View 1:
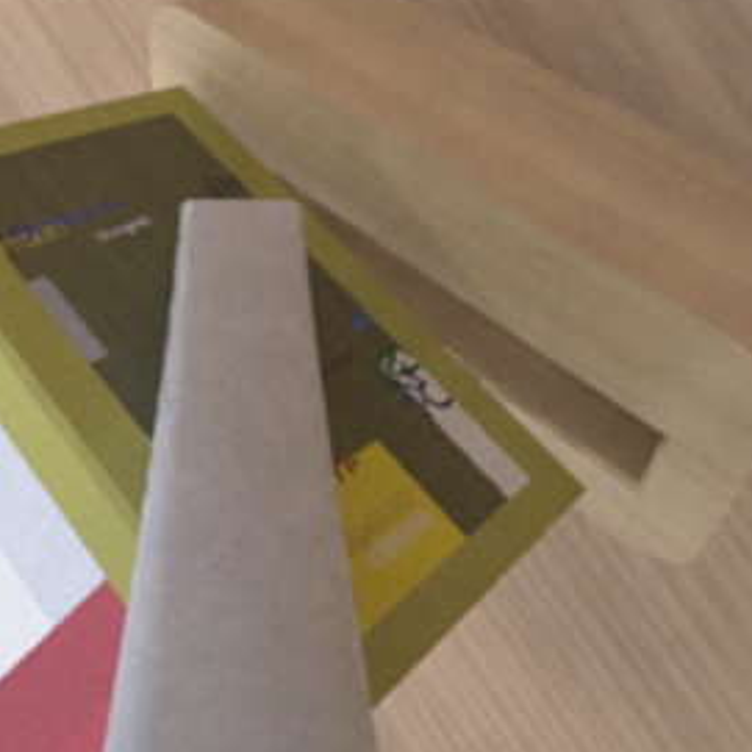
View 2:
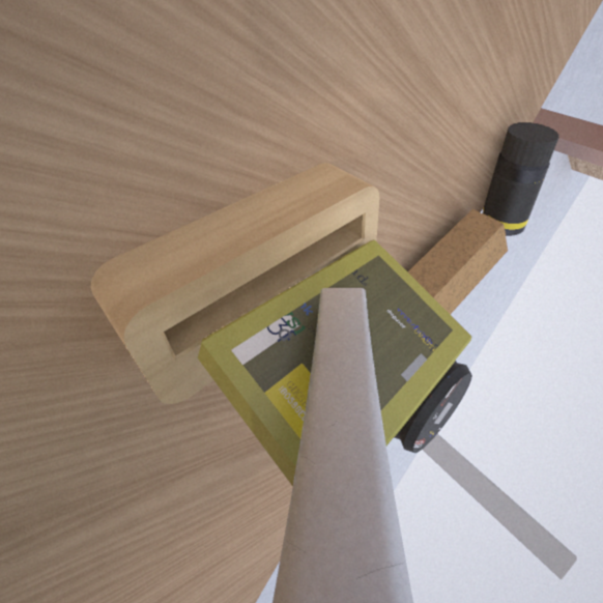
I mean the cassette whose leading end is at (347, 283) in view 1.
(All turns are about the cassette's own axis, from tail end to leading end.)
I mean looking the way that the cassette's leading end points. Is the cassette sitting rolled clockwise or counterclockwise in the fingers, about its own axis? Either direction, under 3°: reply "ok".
Clockwise
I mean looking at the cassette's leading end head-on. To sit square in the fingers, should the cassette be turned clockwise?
Yes
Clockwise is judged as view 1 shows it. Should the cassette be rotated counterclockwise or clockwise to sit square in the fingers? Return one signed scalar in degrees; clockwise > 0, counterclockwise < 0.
-10
